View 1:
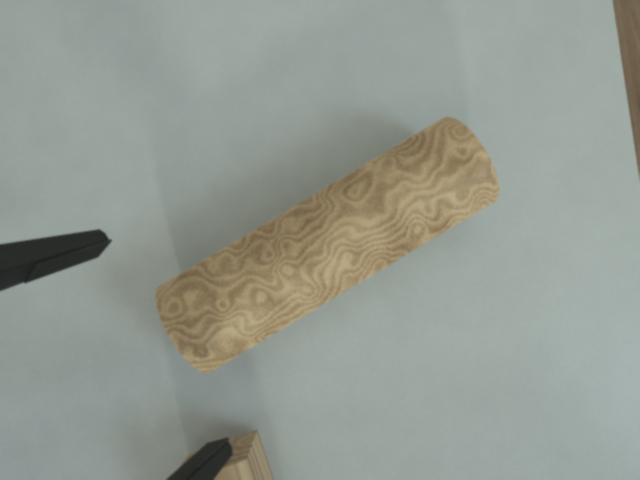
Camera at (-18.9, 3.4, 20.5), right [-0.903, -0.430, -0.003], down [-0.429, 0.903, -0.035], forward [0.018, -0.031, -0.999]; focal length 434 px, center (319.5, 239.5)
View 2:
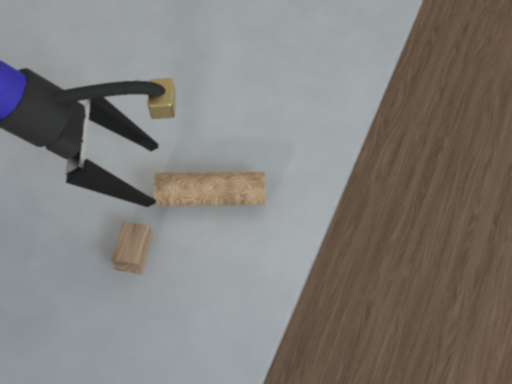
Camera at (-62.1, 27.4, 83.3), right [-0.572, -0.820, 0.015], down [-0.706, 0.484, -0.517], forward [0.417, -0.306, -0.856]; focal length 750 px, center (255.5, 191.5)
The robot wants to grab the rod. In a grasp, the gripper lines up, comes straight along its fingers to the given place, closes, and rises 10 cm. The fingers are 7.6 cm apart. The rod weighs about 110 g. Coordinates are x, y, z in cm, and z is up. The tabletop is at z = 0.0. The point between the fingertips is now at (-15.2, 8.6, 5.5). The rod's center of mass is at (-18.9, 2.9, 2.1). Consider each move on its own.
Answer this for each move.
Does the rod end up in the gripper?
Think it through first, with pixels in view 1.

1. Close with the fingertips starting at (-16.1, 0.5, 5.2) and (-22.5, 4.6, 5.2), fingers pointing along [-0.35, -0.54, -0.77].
Open fingertips: (286, 146) and (399, 330)
Their height above the table: 5.2 cm
Way in: clear.
Between the pads: nothing. They close 0.8 cm short of it.
Answer: No

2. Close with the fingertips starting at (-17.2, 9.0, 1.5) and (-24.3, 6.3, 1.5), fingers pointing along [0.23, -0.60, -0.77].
Open fingertips: (230, 353) and (405, 368)
Their height above the table: 1.5 cm
Way in: a finger hits the rod at (213, 368).
Answer: No

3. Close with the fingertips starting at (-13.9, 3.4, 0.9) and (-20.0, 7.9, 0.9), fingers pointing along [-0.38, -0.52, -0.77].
Open fingertips: (221, 206) and (301, 354)
Their height above the table: 0.9 cm
Way in: clear.
The fingers overlap it by 4.8 cm from their tips.
Width at the pads: 4.1 cm
Once gripped, the pads press on it head-on.
Weight: about 110 g
Center of mass: (327, 244)
The pads can hold that.
Answer: Yes

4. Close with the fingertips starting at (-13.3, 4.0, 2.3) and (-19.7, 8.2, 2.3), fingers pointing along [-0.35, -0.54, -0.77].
Open fingertips: (195, 209) and (288, 365)
Their height above the table: 2.3 cm
Way in: clear.
The fingers overlap it by 3.1 cm from their tips.
Width at the pads: 4.1 cm
Once gripped, the pads press on it head-on.
Weight: about 110 g
Center of mass: (327, 244)
The pads can hold that.
Answer: Yes

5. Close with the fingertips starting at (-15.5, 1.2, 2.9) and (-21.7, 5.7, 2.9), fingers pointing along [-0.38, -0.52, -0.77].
Open fingertips: (270, 170) and (359, 334)
Their height above the table: 2.9 cm
Way in: clear.
The fingers overlap it by 2.3 cm from their tips.
Width at the pads: 4.0 cm
Once gripped, the pads press on it about 5° from head-on.
Weight: about 110 g
Center of mass: (327, 244)
The pads can hold that.
Answer: Yes

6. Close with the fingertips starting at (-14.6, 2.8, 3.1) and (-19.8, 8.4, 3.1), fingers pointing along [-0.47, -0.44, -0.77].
Open fingertips: (231, 195) and (287, 377)
Their height above the table: 3.1 cm
Way in: clear.
The fingers overlap it by 2.0 cm from their tips.
Width at the pads: 4.0 cm
Once gripped, the pads press on it about 20° from head-on.
Weight: about 110 g
Center of mass: (327, 244)
The pads can hold that.
Answer: Yes

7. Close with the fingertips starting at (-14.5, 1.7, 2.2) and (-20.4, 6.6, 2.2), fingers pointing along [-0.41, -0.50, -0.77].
Open fingertips: (245, 175) and (321, 338)
Their height above the table: 2.2 cm
Way in: clear.
The fingers overlap it by 3.2 cm from their tips.
Width at the pads: 4.2 cm
Once gripped, the pads press on it about 5° from head-on.
Weight: about 110 g
Center of mass: (327, 244)
The pads can hold that.
Answer: Yes

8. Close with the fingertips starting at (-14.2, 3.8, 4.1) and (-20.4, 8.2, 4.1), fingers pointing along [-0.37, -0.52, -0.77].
Open fingertips: (204, 210) and (301, 387)
Their height above the table: 4.1 cm
Way in: clear.
The fingers overlap it by 0.6 cm from their tips.
They meet a corner or a slope.
That's too steep for friction to hold.
Answer: No
